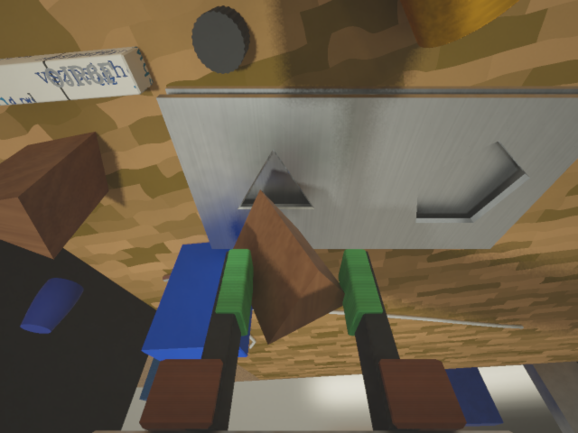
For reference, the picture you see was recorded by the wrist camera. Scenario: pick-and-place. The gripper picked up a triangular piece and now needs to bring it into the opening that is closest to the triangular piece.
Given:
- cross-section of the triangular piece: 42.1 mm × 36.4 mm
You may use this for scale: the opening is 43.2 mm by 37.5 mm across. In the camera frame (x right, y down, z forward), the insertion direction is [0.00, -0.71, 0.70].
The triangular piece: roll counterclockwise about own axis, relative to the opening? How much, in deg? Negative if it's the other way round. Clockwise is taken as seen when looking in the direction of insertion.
0
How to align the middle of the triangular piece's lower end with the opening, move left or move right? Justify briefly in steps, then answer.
Leading end at (264, 226), opening at (275, 191)
Gap along the axis ≈ 17.5 mm
Pushed straight in, it lands at (266, 204)
Its miss has a component of 8.0 px left
Scale that way ≈ 1.75 px/mm
Offset = 8.0 / 1.75 = 4.6 mm
Answer: right
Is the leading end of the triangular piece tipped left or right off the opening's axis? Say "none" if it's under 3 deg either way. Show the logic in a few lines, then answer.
Leading end at (264, 226)
50 mm back along its center line: (312, 303)
If it were straight, that would be at (255, 320)
The difference has a component of 55.3 px right
At about 2.51 px/mm, that's 55.3 / 2.51 = 22.0 mm
Its tail end leans asin(22.0 / 50) = 26° that way, so its leading end points left
Answer: left
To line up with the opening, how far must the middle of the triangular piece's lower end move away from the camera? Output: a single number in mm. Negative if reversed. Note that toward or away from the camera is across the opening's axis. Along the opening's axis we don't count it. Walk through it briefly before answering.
Leading end at (264, 226), opening at (275, 191)
Gap along the axis ≈ 17.5 mm
Pushed straight in, it lands at (266, 204)
Its miss has a component of 12.9 px away from the camera
Scale that way ≈ 1.31 px/mm
Offset = 12.9 / 1.31 = 9.8 mm
Answer: -9.8
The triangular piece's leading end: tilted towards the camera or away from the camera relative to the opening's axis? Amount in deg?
away, 7 deg
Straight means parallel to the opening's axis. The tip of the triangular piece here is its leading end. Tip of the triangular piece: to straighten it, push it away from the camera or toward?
Toward
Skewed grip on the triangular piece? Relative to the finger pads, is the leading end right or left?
left
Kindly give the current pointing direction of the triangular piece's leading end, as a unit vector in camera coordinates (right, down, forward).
[-0.45, -0.59, 0.67]
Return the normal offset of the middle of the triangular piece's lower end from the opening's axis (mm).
10.9 mm
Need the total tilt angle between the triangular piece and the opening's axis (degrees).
27 deg
